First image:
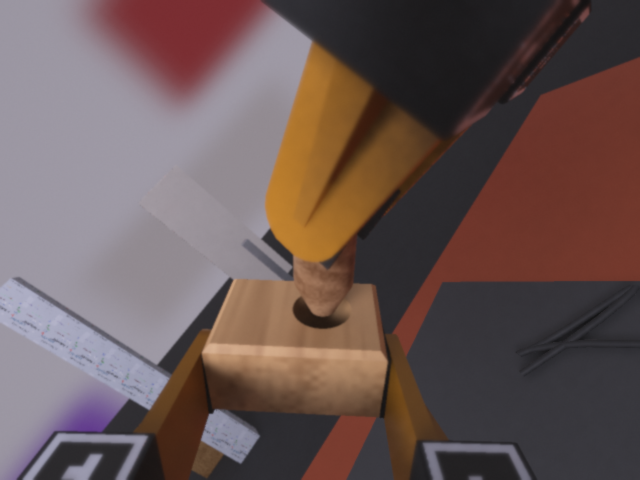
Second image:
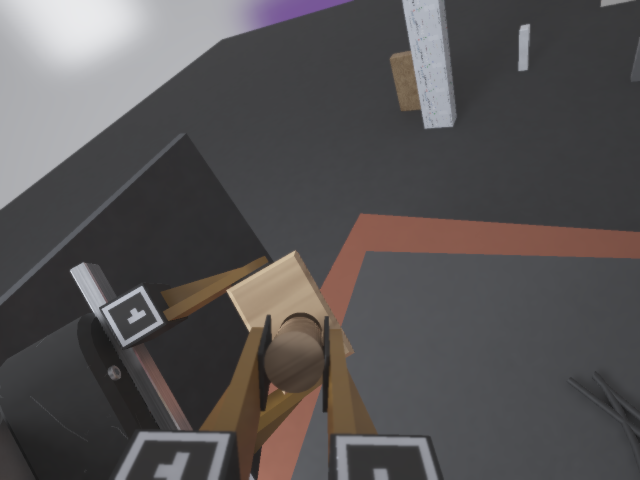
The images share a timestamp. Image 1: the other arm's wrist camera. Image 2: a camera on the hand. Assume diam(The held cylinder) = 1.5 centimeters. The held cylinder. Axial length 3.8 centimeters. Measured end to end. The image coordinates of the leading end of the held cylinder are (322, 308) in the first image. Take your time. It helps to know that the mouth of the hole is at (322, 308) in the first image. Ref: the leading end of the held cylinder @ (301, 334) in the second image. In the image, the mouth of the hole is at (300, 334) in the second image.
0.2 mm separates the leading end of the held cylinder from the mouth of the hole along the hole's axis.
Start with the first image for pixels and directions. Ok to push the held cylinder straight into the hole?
Yes. It's lined up and straight, so slide it straight in.
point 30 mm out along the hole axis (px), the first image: (324, 203)
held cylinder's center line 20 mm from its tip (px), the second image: (298, 346)
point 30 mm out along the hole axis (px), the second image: (295, 353)
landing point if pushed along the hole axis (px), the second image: (301, 334)
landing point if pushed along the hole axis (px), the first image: (322, 308)
